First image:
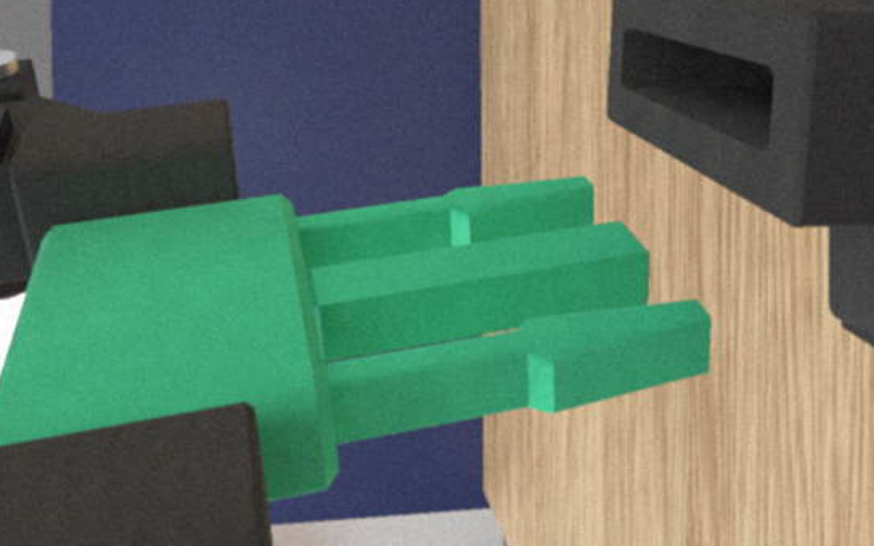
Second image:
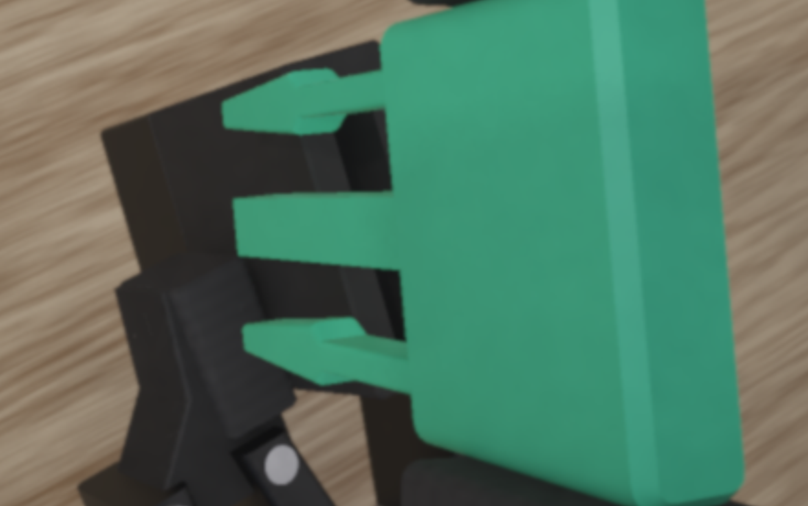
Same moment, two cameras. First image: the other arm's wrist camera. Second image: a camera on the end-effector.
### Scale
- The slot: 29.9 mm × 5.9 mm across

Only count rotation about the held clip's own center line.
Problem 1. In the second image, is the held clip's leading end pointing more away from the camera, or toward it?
Away
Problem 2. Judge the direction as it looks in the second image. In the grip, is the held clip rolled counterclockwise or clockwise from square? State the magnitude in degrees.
6° counterclockwise
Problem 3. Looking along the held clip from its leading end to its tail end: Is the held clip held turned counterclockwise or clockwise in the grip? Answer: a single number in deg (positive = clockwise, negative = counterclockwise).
6
